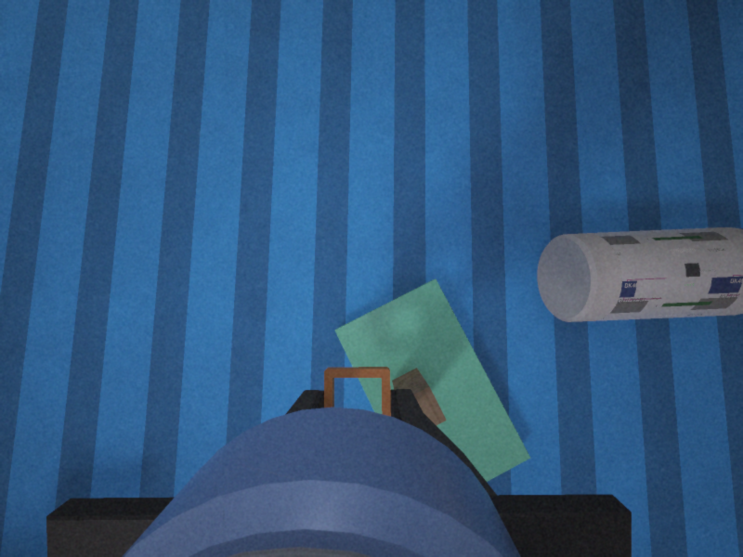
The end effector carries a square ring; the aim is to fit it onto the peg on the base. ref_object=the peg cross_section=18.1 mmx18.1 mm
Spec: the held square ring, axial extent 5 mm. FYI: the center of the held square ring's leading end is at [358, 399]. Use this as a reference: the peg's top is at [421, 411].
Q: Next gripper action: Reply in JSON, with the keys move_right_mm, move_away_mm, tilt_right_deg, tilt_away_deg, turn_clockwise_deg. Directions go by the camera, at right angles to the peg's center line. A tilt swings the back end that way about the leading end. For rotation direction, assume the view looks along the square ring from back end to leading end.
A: {"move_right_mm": 30.3, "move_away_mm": 10.6, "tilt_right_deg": 2, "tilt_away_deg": 0, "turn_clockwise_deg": -26}

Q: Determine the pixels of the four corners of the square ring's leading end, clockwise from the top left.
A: [326, 366], [389, 366], [390, 433], [325, 433]

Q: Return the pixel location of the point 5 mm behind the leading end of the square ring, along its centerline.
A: [357, 403]

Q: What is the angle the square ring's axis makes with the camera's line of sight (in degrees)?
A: 18 degrees

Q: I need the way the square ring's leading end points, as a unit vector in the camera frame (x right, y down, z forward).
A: [0.04, 0.09, 0.99]

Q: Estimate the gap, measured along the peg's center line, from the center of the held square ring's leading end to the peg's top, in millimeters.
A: 0.7 mm

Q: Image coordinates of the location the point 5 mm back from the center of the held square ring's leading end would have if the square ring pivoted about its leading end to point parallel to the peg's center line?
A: [357, 403]

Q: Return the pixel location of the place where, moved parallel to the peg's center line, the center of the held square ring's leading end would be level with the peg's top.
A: [358, 399]
